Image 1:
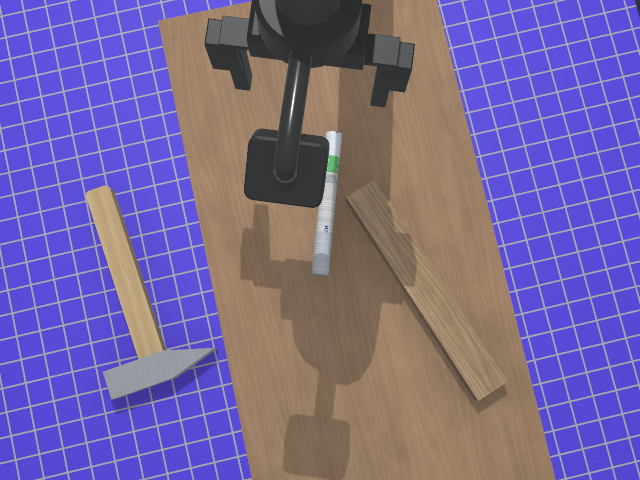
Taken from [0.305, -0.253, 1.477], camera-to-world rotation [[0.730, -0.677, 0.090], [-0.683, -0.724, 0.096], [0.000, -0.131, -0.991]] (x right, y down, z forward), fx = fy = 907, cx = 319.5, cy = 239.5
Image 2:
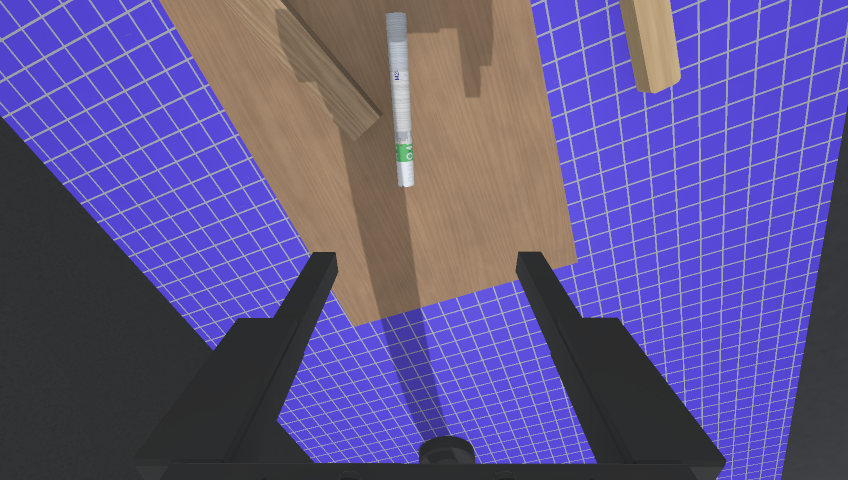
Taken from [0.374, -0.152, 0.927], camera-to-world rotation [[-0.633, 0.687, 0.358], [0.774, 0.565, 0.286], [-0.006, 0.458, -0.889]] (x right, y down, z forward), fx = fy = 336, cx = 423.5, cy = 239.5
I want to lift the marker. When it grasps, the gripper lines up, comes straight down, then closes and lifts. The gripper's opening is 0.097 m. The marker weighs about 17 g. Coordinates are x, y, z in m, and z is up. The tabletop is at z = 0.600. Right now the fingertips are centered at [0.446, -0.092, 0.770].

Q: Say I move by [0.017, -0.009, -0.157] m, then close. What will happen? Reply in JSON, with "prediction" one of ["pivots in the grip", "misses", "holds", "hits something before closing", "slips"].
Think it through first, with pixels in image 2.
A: Open fingertips: [357, 184] and [457, 184]
Their height above the table: 0.013 m
Way in: clear.
The fingers overlap it by 0.003 m from their tips.
They meet a corner or a slope.
That's too steep for friction to hold.
Answer: {"prediction": "slips"}
